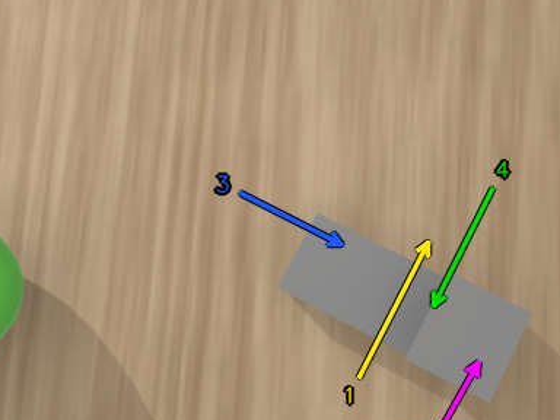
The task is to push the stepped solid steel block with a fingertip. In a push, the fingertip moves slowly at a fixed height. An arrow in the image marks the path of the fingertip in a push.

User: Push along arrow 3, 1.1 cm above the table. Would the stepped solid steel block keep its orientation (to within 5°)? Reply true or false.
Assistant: true
